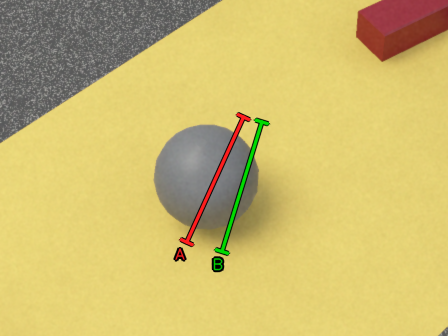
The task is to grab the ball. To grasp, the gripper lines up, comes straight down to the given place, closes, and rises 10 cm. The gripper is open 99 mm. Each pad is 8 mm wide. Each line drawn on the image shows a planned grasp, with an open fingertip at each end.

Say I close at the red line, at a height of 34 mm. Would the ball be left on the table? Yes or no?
No
